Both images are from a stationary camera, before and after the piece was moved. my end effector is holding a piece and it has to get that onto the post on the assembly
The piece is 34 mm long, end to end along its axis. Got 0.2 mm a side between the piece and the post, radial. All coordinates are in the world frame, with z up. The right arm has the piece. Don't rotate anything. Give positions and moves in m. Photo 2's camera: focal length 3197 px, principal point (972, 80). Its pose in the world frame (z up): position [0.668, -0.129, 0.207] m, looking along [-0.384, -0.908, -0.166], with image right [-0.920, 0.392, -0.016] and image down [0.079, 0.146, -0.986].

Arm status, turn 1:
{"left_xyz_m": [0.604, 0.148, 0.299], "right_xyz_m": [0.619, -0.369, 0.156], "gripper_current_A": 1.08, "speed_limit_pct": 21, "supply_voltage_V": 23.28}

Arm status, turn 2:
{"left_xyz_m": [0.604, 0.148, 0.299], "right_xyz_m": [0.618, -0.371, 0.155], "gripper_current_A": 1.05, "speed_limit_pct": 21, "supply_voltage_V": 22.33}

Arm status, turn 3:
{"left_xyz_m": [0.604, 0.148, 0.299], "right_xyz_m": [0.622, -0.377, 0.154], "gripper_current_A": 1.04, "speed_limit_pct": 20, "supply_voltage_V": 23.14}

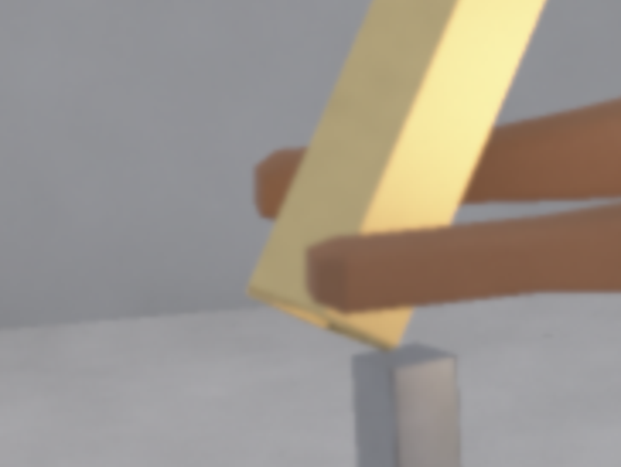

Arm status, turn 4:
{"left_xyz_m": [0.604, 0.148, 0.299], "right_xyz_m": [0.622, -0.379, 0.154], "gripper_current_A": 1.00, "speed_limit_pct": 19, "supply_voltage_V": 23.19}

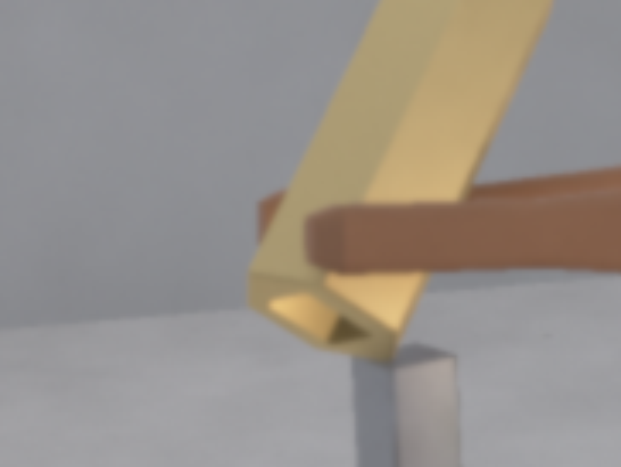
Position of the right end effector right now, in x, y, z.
[0.622, -0.379, 0.154]
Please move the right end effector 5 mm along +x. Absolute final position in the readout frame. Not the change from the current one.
[0.627, -0.379, 0.154]
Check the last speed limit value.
19%
